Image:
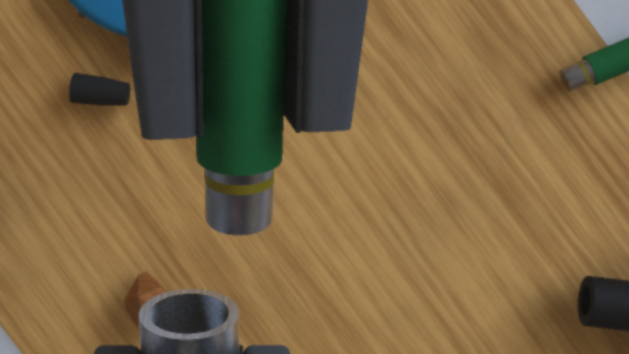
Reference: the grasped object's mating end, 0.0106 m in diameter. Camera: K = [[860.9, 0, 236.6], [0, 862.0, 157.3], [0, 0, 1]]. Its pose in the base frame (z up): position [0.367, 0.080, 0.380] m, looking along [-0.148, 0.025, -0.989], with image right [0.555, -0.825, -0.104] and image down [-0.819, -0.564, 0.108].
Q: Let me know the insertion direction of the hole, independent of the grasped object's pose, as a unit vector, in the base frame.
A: [-0.82, -0.52, -0.23]
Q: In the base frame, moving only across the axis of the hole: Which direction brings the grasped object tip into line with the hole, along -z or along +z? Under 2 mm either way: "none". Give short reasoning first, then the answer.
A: Move right ≈ -7.8 mm, along [0.56, -0.82, -0.13]
Move to the far side ≈ -8.8 mm, along [0.12, 0.24, -0.96]
z: -7.8 × -0.13 + -8.8 × -0.96 = 9.5 mm
=> +z
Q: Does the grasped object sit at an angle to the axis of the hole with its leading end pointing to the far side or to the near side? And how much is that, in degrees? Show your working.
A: If it were straight, the grasped object would be seen about 66° from end-on
It's seen about 62° from end-on
Its rear end leans 66 - 62 = 4° to the near side, so its leading end points to the far side
=> Far side, 4°
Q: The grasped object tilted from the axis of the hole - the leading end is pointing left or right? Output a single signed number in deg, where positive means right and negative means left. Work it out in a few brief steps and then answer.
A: Leading end at (238, 219)
30 mm back along its center line: (240, 32)
If it were straight, that would be at (239, 29)
The difference has a component of 0.7 px right
At about 6.96 px/mm, that's 0.7 / 6.96 = 0.1 mm
Its rear end leans asin(0.1 / 30) = 0° that way
=> 0
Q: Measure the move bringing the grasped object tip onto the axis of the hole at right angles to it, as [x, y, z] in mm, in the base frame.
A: [-5.4, 4.3, 9.5]
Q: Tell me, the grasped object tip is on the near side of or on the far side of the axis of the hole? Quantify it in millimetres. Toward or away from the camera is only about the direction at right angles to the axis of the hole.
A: Far side, 8.8 mm
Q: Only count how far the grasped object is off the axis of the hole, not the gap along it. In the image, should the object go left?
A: Yes
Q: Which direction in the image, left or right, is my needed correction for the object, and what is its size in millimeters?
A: Left, 7.8 mm
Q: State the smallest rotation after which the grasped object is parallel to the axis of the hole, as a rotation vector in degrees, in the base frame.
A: [-2, 3, 1]
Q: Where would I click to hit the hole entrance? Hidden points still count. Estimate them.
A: (189, 312)
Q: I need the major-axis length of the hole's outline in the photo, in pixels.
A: 80 px
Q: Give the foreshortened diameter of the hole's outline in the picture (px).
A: 40 px
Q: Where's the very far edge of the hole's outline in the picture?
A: (190, 293)
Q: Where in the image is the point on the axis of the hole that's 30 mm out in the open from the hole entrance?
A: (185, 122)
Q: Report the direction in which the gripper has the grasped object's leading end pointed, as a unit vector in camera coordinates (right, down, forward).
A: [-0.01, 0.92, 0.40]
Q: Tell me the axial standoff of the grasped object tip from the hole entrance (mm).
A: 11.3 mm
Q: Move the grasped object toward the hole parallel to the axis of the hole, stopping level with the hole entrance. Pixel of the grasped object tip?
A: (238, 284)
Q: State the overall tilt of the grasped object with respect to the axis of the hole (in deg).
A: 4°
